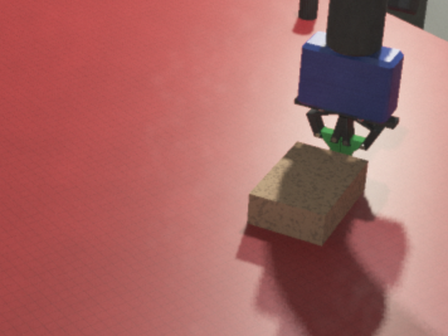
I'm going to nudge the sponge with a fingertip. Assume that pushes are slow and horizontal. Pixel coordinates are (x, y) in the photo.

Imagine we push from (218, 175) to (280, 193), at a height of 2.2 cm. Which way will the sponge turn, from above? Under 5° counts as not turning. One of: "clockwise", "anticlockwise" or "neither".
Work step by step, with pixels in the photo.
In the photo, it goes mostly right.
The center of mass is at (308, 191). Projected to the push's height, it's at (309, 182).
The push's line passes below the center of mass.
Pushing right, below the center of mass, turns it counterclockwise.
Answer: anticlockwise
